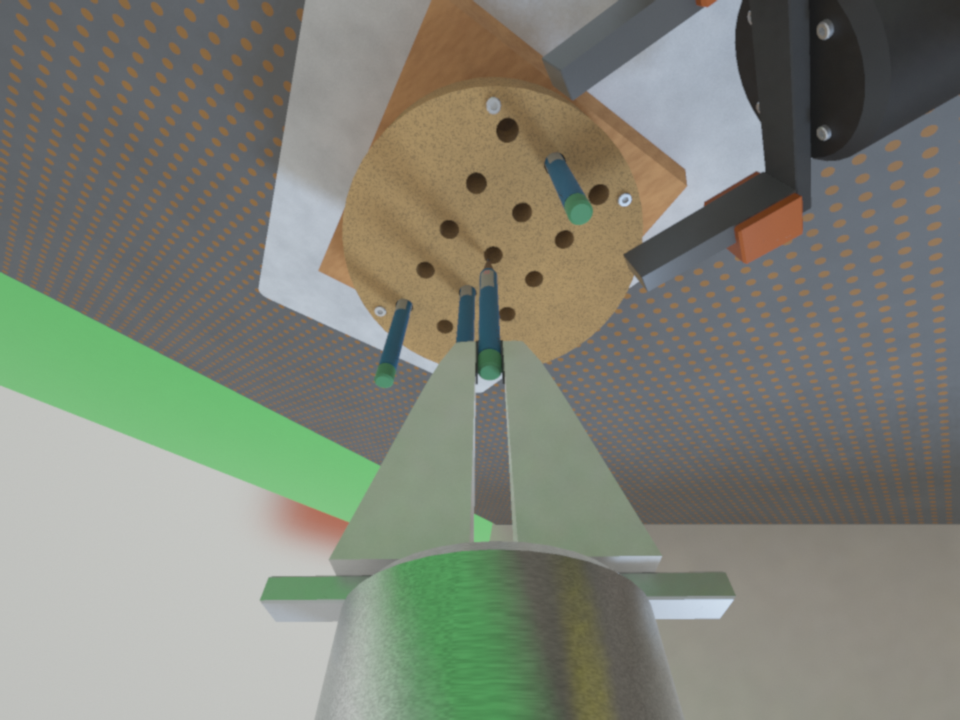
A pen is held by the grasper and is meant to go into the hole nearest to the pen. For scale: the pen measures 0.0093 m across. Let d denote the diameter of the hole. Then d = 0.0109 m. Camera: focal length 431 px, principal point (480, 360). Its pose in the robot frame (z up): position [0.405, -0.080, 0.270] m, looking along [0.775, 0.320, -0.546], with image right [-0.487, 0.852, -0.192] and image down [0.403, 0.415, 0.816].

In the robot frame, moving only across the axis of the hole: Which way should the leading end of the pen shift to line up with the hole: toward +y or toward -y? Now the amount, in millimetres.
+y, 1.5 mm
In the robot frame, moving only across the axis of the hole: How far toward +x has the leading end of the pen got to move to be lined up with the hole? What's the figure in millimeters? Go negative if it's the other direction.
-2.7
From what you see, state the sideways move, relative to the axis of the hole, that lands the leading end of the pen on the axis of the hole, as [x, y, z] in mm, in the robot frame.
[-2.7, 1.5, -1.0]
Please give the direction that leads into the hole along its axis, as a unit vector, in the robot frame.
[0.36, 0.00, -0.93]
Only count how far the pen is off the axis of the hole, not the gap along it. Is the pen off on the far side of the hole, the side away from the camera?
Yes
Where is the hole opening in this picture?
(493, 255)
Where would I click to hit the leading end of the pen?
(488, 259)
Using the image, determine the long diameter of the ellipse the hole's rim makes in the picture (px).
19 px
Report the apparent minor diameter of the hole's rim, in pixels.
18 px
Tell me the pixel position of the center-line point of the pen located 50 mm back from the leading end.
(488, 304)
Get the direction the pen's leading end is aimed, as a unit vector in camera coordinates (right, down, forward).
[0.01, -0.61, 0.79]
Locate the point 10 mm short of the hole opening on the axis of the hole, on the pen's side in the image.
(493, 263)
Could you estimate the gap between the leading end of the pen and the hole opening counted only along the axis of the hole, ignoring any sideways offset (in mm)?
1.6 mm
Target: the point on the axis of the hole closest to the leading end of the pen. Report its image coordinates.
(493, 256)
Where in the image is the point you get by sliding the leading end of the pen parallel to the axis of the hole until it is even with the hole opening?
(488, 258)
